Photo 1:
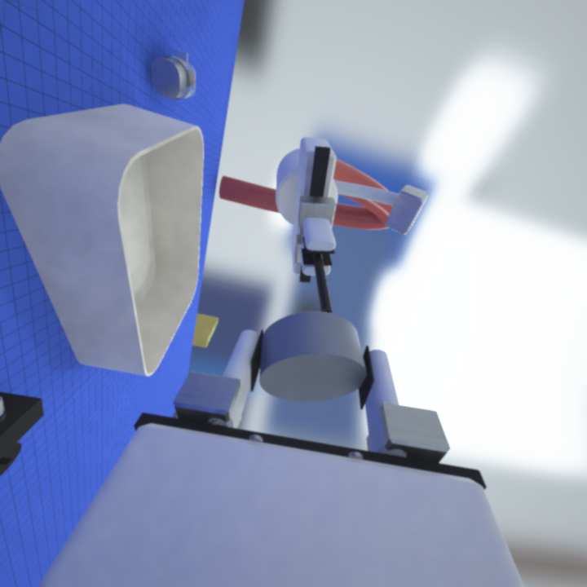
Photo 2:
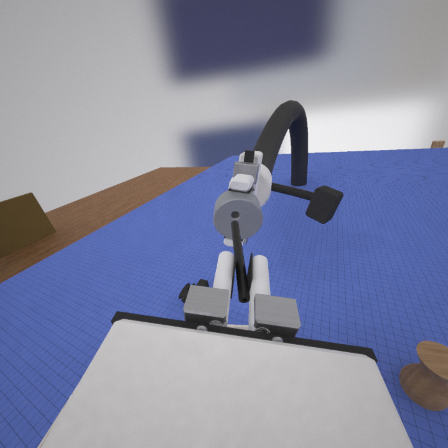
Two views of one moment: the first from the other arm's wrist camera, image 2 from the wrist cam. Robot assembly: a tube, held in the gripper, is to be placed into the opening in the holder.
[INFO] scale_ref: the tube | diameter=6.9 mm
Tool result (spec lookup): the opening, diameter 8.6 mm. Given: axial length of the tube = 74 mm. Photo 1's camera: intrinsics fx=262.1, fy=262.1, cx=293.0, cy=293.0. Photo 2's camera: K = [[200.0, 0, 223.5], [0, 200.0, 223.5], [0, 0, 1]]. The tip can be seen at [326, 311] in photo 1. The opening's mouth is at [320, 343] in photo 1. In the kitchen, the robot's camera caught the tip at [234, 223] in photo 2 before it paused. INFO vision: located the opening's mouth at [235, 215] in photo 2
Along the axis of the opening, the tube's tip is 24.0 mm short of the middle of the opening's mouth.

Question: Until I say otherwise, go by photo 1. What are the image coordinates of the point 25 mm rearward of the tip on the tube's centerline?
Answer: [321, 281]
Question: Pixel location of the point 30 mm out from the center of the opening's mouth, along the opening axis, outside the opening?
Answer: [315, 302]
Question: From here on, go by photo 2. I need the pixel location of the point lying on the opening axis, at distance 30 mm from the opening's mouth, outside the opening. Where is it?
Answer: [236, 233]
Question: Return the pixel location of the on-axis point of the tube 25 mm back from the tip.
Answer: [237, 242]
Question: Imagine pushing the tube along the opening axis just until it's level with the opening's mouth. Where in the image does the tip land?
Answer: [234, 209]
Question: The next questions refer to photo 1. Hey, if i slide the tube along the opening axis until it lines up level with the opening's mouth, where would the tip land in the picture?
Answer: [331, 345]
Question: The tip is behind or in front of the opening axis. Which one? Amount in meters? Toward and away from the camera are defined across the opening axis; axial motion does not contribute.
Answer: 0.003 m behind
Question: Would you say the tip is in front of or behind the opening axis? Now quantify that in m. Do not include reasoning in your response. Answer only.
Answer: 0.003 m behind
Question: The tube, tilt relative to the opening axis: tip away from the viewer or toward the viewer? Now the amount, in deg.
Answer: 4 deg away
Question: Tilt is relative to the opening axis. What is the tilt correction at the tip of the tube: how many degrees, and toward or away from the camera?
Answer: 4° toward the camera
